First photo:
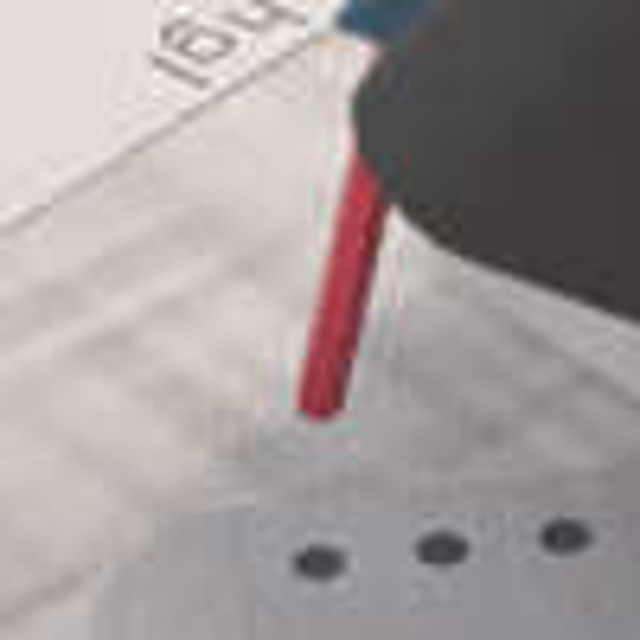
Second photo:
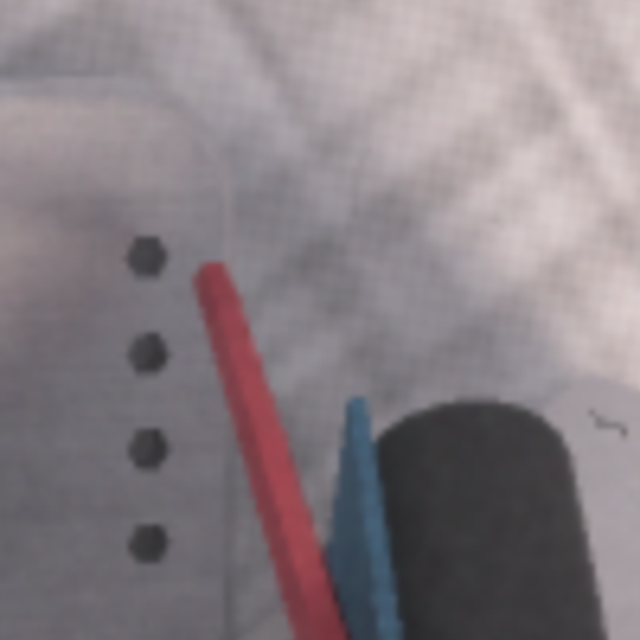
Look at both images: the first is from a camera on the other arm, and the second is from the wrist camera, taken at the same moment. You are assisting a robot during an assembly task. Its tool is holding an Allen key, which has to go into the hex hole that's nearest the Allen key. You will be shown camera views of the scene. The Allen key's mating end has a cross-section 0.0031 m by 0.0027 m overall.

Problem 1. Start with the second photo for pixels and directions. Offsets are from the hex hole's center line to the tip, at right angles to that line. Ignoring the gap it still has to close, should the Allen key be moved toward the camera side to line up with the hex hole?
Yes
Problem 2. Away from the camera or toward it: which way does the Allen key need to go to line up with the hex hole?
toward
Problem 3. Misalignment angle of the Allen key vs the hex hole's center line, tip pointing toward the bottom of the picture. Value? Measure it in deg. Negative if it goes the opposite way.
-13
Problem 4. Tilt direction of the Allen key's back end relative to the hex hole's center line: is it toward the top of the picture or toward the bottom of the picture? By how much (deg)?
down, 13°
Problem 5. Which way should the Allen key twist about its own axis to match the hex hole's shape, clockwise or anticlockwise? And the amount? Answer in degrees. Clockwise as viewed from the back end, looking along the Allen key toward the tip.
Can't tell exactly from this view: probably between 11° clockwise and 29° anticlockwise. I'd look again from closer, or from another side.
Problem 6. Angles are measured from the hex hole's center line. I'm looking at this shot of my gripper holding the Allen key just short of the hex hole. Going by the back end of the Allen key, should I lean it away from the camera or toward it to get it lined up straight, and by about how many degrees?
Away from the camera, 9°
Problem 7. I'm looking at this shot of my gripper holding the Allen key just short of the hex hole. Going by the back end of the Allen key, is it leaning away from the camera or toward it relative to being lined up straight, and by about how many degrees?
Toward the camera, 9°
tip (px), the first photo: (317, 404)
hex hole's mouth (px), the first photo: (318, 563)
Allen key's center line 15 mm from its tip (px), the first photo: (357, 235)
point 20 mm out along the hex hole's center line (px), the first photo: (306, 290)
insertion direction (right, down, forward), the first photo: [0.01, 0.84, 0.54]
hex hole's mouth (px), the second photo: (147, 258)
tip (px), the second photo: (212, 280)
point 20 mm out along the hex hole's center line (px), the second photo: (233, 290)
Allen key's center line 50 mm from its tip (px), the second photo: (289, 527)
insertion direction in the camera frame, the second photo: [-0.23, -0.21, 0.95]
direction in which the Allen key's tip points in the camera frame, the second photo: [0.00, -0.37, 0.93]
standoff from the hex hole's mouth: 10 mm
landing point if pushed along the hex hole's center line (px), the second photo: (169, 263)
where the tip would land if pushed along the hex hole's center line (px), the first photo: (323, 543)
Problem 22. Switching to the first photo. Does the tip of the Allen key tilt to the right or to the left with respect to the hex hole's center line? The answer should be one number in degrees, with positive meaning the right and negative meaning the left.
-10
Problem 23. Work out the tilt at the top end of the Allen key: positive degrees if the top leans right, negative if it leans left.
+10°
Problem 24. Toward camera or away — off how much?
2 mm away from the camera.
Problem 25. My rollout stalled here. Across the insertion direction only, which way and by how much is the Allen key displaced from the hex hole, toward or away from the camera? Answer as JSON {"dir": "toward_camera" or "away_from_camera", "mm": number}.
{"dir": "away_from_camera", "mm": 2}
